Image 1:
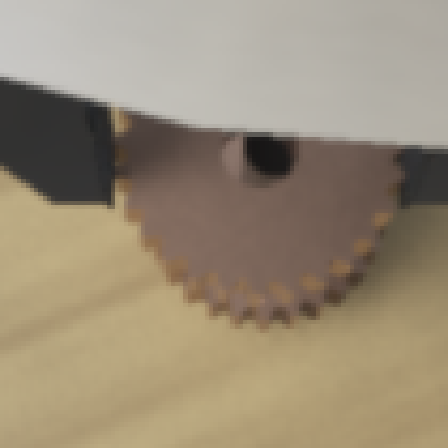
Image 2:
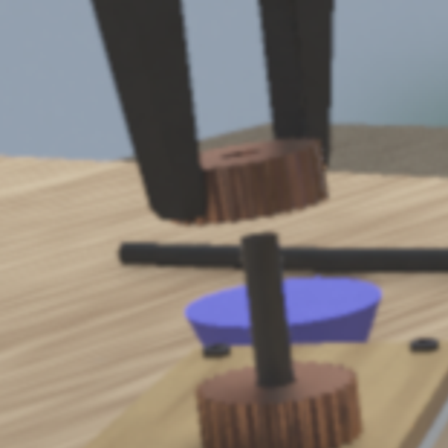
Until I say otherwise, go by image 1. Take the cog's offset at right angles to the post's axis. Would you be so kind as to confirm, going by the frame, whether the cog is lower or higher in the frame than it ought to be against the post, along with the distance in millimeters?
Lower, 2.5 mm
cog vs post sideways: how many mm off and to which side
1.7 mm, left
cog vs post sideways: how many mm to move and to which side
1.7 mm, right
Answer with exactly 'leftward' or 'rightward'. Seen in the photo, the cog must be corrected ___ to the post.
rightward
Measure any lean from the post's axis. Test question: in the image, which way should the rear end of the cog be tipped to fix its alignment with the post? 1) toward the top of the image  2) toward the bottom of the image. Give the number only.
1
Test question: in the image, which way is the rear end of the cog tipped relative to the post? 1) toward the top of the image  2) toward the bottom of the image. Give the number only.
2
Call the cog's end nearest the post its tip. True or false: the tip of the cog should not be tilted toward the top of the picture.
True
